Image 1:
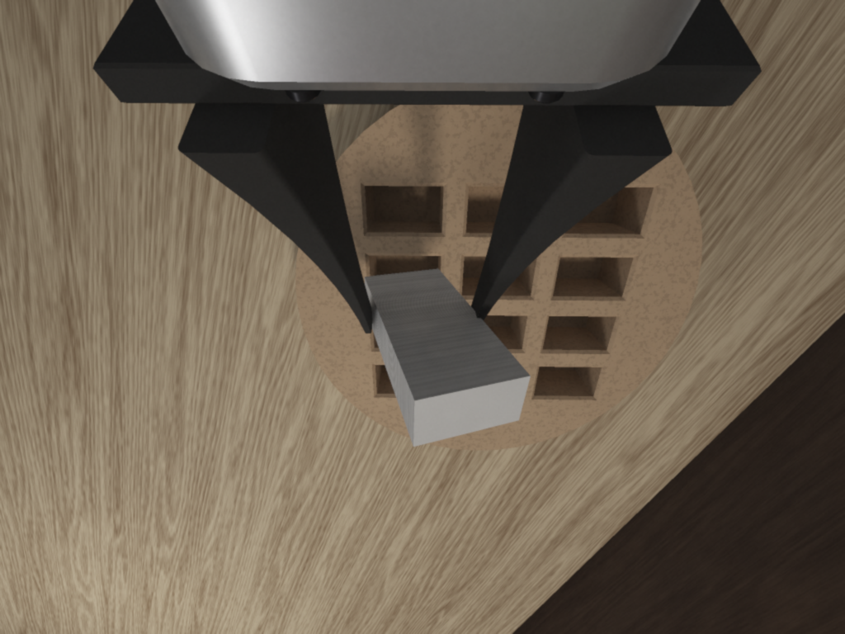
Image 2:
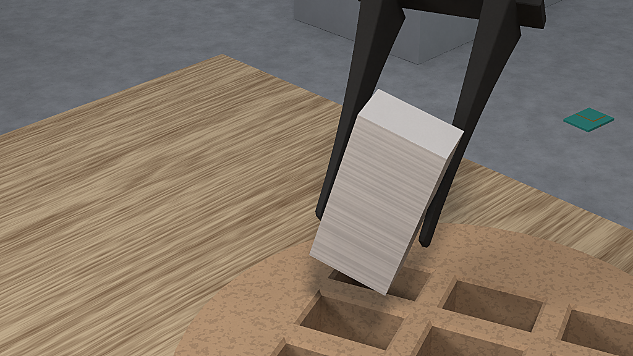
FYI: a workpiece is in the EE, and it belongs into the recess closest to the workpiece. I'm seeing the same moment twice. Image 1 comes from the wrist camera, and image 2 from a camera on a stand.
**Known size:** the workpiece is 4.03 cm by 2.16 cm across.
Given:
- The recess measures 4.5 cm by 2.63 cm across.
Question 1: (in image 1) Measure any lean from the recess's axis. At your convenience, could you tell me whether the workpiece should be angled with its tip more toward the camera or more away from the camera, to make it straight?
Away

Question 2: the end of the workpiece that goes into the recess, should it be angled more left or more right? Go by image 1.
right

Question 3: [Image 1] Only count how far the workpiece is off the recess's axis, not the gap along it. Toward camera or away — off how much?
3.4 mm toward the camera.

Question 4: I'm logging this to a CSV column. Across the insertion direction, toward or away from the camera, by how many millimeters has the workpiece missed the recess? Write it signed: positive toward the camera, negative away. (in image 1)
3.4

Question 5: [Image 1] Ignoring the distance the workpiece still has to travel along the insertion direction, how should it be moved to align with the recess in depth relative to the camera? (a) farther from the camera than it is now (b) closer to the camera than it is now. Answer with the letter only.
a
